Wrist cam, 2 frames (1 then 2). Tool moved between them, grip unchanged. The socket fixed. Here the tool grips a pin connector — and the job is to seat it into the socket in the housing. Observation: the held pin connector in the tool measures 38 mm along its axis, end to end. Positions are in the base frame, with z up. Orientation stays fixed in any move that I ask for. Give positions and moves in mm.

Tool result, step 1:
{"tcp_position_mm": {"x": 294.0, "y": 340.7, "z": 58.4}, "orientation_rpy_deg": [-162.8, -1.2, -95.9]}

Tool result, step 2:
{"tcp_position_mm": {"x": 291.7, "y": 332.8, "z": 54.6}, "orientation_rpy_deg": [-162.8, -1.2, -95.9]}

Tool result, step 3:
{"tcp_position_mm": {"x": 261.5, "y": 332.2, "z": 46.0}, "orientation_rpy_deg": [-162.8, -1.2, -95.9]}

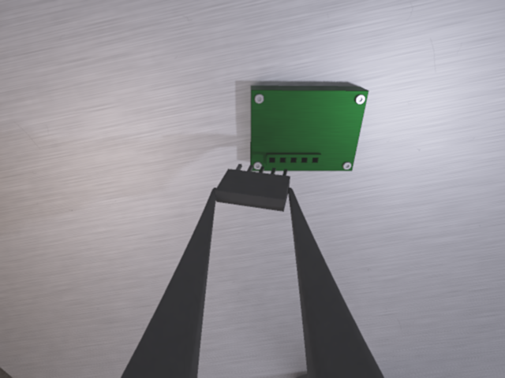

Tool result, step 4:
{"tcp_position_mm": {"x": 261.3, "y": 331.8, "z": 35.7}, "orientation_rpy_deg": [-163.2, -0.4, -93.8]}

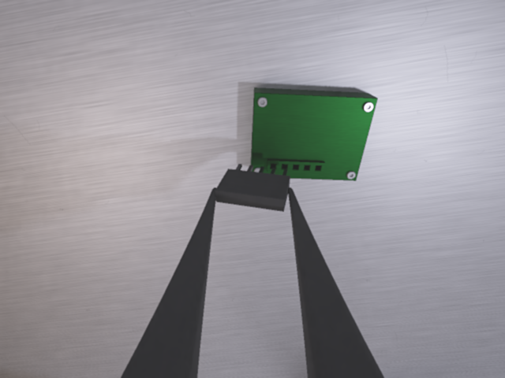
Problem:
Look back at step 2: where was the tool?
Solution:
{"x": 291.7, "y": 332.8, "z": 54.6}

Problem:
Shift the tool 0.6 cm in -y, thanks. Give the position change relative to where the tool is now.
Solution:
{"x": 0.0, "y": -6.0, "z": 0.0}

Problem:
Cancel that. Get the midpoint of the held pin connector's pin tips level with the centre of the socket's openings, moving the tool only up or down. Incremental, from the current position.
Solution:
{"x": 0.0, "y": 0.0, "z": -4.4}
